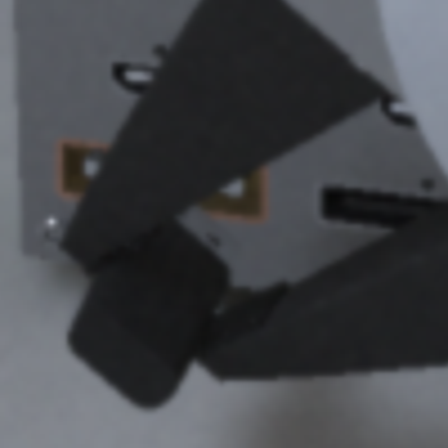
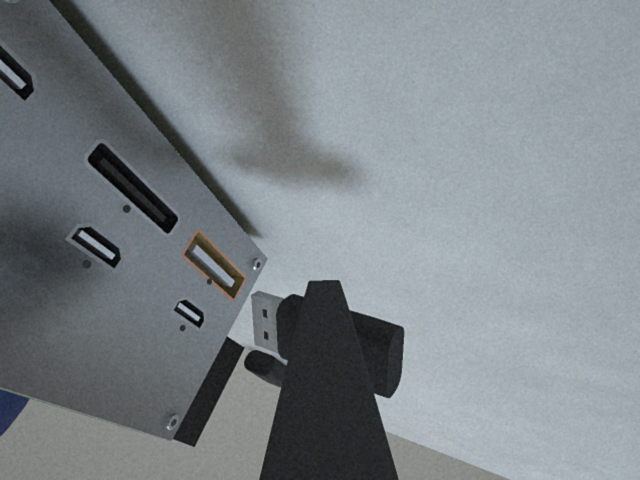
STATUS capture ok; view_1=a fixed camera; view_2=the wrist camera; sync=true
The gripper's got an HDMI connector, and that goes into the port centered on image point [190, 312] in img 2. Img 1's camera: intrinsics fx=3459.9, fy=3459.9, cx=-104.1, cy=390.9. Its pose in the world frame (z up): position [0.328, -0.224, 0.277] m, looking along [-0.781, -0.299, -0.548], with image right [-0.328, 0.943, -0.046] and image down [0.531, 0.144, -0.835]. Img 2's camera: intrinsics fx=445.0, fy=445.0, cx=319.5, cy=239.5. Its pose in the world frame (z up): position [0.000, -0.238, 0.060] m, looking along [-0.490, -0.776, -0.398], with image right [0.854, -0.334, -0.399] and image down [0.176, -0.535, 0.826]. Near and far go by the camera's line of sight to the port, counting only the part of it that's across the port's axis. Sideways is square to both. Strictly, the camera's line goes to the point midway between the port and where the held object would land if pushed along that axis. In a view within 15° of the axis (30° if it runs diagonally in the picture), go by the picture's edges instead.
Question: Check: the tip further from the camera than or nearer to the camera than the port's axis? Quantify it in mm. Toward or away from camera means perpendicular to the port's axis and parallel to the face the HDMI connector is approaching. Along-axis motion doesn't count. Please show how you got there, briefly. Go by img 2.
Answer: Img 2: tip at (257,316), port at (190,312)
Img 1: tip at (194,219), port at (160,81)
Let g be the gap along the axis, d the offset away from img 2's camera, and s the offset downward in img 2
s ≈ -5.1 mm
In img 2 it looks 15.5 mm out along the axis: 0.74 g + 0.67 d + 0.02 s = 15.5
In img 1 it looks 13.4 mm across the axis (right is positive): -0.78 d - 0.63 s = 13.4
Solving: g = 32.9 mm, d = -13.1 mm
=> 13.1 mm nearer
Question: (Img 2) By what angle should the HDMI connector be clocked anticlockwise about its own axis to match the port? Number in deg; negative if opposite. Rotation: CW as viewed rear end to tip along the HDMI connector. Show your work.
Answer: Across its tip, its midline runs from (256,290) to (259,340)
Matched to the port, that would run from (244,304) to (270,326)
So it's rolled about 40° clockwise
=> 40
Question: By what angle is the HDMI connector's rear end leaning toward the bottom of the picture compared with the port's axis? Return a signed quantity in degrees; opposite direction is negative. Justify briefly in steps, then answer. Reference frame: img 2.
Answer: Tip at (257,316)
30 mm back along its center line: (364,352)
If it were straight, that would be at (365,351)
The difference has a component of 0.9 px toward the bottom of the picture
At about 4.69 px/mm, that's 0.9 / 4.69 = 0.2 mm
Its rear end leans asin(0.2 / 30) = 0° that way
=> 0
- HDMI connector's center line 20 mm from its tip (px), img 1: (156,293)
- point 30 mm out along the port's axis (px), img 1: (101,182)
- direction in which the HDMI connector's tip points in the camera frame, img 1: [0.31, -0.52, 0.79]
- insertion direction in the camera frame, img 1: [0.33, -0.53, 0.78]
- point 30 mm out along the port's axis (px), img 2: (268,340)
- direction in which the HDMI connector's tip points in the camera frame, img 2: [-0.84, -0.18, 0.51]
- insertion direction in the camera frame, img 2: [-0.85, -0.18, 0.49]
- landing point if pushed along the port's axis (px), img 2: (168,286)
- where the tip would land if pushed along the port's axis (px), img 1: (254,106)
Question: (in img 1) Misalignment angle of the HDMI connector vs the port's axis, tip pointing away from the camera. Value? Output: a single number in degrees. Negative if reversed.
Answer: 1
